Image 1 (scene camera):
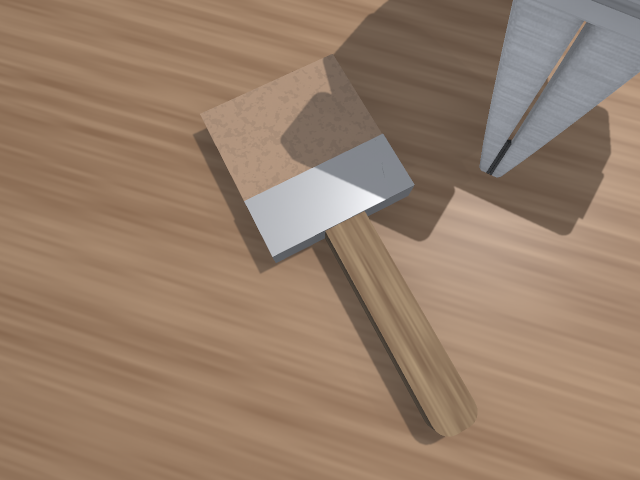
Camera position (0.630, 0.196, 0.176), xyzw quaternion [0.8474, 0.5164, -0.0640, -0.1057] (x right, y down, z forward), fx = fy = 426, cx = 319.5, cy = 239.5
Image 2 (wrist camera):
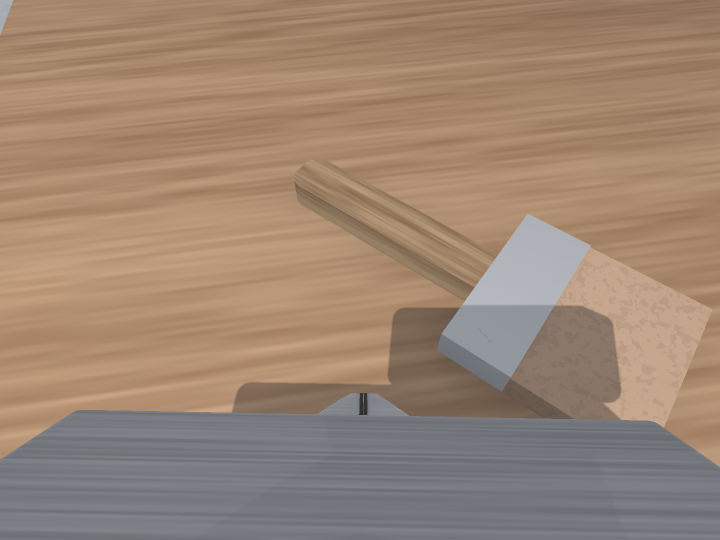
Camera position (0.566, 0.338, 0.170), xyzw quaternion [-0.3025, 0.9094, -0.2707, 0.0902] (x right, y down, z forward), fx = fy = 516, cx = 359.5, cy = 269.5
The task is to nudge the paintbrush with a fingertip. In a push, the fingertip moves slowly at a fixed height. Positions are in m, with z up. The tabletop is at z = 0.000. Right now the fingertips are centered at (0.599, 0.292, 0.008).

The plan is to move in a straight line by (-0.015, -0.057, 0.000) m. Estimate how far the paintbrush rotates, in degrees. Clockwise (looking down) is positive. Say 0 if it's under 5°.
0

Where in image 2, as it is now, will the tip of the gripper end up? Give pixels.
(491, 301)

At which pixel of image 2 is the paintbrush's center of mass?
(508, 292)

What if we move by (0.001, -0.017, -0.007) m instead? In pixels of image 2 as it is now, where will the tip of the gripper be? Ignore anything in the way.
(390, 366)

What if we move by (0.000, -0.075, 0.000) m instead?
(479, 248)

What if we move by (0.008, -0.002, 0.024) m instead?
(344, 349)

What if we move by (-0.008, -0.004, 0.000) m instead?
(390, 405)
